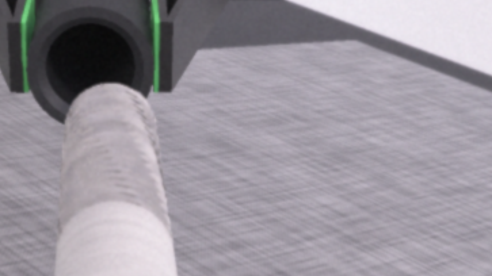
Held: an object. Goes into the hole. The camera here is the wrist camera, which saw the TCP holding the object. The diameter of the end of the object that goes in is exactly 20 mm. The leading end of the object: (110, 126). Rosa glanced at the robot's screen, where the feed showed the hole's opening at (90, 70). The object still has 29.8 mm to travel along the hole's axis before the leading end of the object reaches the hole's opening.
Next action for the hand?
Tilt the object's tail end 2° further from the camera, pivoting on its leading end. Shift the object 5 mm to the left and 2 mm nearer to the camera. Then push it straight in.
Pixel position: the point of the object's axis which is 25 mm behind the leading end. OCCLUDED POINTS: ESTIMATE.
(111, 169)
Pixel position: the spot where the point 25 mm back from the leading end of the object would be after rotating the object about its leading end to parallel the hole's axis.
(109, 174)
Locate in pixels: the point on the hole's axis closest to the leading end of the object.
(86, 116)
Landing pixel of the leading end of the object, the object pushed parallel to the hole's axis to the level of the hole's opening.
(111, 79)
